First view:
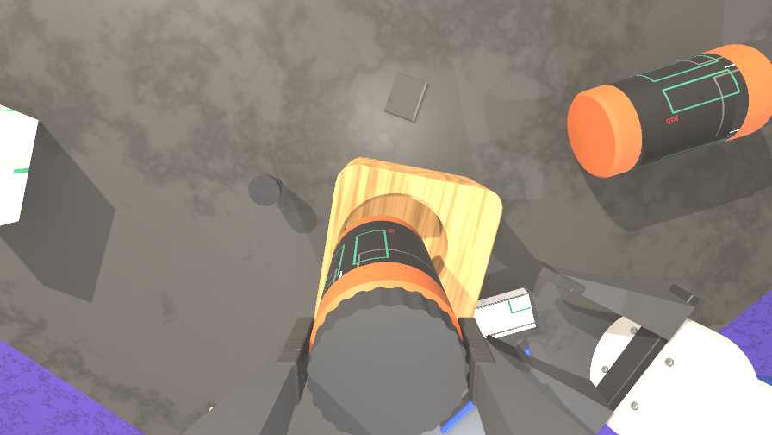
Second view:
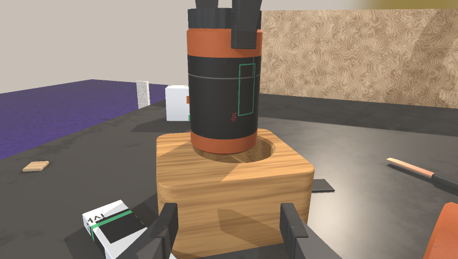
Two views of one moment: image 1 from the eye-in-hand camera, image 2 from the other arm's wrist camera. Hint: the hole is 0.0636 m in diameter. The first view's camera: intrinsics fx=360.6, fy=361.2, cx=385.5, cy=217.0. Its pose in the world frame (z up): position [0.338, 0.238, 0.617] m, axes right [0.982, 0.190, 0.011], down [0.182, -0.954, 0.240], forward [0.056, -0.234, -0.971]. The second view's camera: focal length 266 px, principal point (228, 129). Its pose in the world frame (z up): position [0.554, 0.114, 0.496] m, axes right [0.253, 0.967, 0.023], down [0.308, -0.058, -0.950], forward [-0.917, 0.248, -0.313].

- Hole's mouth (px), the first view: (394, 249)
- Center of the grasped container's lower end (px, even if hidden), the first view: (380, 259)
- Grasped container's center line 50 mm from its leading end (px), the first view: (383, 300)
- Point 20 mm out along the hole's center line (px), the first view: (396, 262)
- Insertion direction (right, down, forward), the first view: [-0.01, -0.24, 0.97]
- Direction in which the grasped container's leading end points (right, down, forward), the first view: [-0.04, -0.26, 0.96]
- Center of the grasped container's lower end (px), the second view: (223, 141)
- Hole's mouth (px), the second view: (234, 145)
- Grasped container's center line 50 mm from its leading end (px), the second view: (224, 81)
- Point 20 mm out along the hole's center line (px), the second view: (234, 122)
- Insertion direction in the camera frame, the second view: [-0.02, 0.95, 0.31]
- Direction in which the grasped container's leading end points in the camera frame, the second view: [-0.01, 0.94, 0.35]
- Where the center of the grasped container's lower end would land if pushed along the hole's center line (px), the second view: (223, 142)
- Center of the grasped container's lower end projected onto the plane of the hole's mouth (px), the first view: (380, 258)
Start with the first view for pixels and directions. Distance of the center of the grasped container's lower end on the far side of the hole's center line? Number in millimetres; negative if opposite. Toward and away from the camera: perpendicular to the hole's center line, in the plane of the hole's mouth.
5.0
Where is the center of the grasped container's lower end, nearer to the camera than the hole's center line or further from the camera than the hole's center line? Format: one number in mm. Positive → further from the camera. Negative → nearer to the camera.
5.0
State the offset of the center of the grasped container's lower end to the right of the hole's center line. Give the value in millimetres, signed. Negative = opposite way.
-8.8
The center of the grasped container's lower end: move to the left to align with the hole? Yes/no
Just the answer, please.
No
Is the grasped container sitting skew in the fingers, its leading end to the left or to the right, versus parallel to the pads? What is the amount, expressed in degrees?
Left, 2 deg
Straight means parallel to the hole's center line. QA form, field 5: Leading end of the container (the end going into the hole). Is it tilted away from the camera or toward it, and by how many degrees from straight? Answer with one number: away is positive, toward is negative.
-2°
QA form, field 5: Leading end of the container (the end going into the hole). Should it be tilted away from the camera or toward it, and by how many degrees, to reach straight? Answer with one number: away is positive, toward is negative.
2°
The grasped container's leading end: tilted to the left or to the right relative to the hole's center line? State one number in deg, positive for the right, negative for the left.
-2
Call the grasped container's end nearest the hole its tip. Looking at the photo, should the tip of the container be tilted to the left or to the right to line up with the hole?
To the right.
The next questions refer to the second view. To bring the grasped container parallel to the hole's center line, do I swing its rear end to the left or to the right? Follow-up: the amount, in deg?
Right, 1 deg
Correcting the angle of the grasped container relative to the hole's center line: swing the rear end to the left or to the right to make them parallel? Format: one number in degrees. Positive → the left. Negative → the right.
-1
